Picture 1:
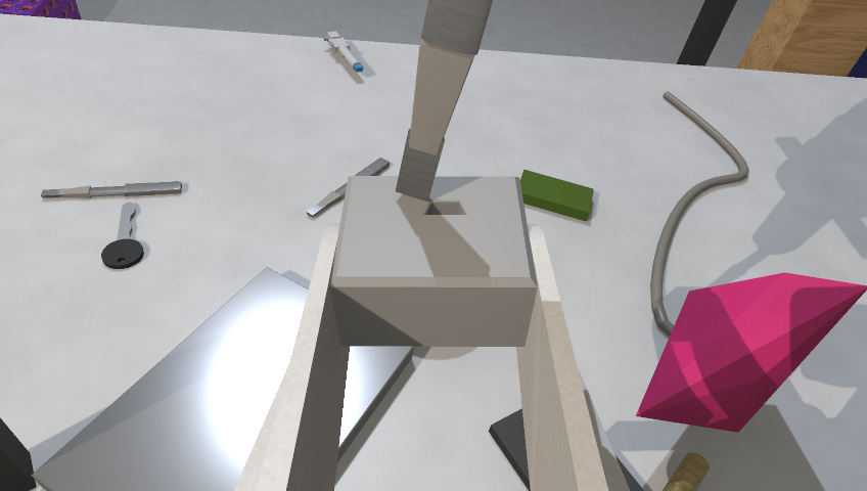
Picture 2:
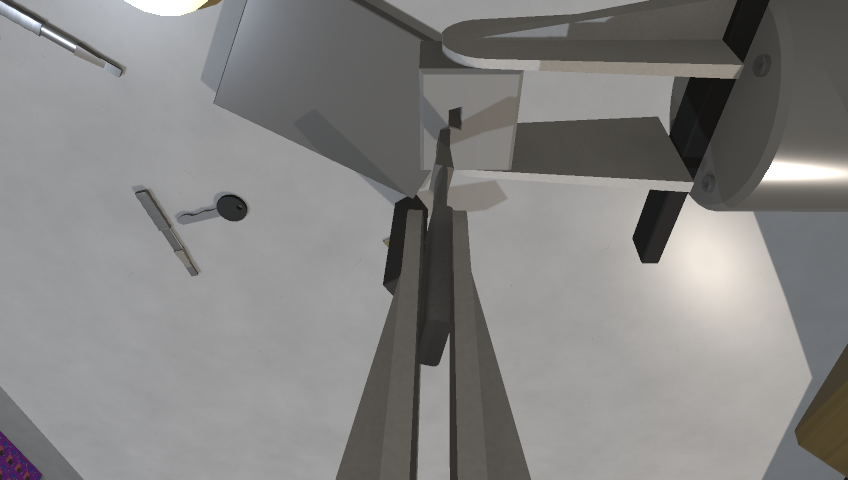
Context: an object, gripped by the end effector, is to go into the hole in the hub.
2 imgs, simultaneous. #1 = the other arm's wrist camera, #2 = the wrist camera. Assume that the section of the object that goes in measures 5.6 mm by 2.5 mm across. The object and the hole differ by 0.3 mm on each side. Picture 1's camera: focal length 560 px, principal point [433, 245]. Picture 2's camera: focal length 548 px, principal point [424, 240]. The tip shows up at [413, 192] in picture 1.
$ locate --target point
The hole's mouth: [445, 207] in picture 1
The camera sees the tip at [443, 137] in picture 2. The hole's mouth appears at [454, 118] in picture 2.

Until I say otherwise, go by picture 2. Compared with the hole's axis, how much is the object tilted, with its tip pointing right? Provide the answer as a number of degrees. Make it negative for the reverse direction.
1
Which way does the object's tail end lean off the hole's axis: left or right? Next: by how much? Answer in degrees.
left, 1 degree
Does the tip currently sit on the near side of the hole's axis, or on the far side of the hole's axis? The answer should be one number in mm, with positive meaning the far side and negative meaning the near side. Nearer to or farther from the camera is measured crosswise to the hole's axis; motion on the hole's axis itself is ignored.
5.1
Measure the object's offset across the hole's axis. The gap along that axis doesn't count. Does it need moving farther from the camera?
No.
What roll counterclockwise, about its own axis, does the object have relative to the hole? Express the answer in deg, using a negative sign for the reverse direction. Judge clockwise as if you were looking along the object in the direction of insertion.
-12
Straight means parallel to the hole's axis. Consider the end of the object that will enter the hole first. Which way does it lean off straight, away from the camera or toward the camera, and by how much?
Away from the camera, 12°
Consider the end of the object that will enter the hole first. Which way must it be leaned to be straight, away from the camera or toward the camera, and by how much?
Toward the camera, 12°
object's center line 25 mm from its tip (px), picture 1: [448, 49]
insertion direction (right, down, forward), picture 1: [0.00, 0.70, 0.72]
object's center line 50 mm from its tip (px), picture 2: [438, 241]
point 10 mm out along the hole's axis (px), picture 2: [456, 141]
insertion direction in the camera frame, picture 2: [0.02, -0.70, 0.72]
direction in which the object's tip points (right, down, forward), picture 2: [0.05, -0.53, 0.85]
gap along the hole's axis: 0.6 mm
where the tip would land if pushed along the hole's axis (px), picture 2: [443, 136]
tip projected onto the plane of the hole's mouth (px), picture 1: [413, 195]
